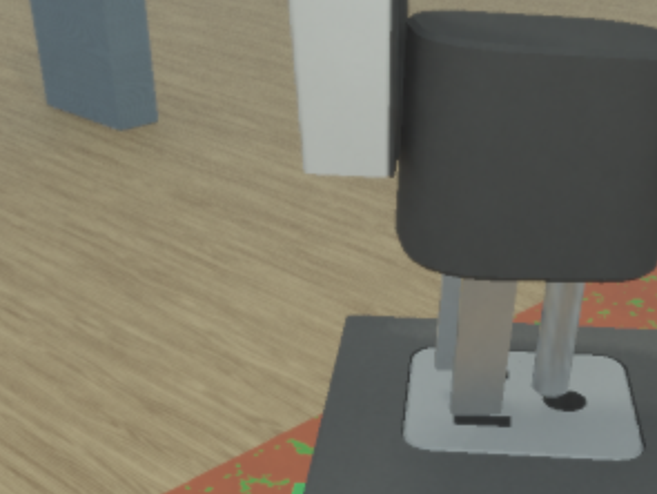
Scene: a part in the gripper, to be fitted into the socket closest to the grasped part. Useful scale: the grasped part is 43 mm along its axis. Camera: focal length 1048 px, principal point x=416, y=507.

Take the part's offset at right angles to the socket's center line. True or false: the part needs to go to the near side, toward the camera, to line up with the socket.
False
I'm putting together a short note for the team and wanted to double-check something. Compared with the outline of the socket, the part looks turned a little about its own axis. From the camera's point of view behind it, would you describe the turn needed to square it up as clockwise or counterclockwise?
Clockwise
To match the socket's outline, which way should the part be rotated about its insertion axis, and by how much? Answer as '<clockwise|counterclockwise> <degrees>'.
clockwise 10.4
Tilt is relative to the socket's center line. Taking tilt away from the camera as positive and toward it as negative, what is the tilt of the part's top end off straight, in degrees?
+3.7°
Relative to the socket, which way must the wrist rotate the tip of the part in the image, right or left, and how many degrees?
Right, 1.8 degrees
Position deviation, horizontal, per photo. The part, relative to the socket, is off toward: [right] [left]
Left
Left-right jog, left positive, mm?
-2.1 mm
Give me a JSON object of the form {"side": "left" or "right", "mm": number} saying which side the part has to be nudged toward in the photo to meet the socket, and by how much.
{"side": "right", "mm": 2.1}
